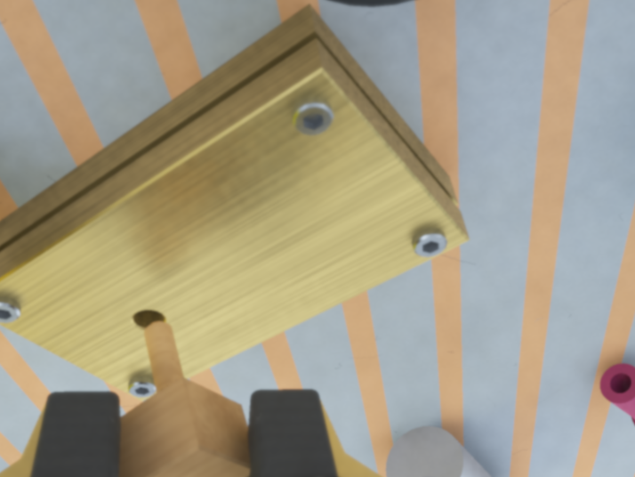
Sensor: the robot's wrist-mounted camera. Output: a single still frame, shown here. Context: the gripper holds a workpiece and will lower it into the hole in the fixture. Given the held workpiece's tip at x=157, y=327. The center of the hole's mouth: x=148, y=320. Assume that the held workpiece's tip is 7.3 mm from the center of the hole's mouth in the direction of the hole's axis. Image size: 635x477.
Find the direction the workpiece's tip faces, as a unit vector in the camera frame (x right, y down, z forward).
[-0.26, -0.74, 0.62]

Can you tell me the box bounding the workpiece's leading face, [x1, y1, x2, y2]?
[147, 321, 166, 332]

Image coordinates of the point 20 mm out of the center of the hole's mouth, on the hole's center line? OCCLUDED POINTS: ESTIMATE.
x=145, y=411

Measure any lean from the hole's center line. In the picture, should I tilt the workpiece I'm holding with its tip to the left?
No

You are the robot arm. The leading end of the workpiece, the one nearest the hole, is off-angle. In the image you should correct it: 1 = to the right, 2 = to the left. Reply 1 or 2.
1

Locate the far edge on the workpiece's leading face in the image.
x=157, y=332

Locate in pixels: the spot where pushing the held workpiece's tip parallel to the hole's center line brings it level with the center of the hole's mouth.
x=157, y=295

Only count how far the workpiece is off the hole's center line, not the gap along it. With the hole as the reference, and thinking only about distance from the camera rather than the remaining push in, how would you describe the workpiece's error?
Closer to the camera than the target

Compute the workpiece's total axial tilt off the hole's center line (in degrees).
11
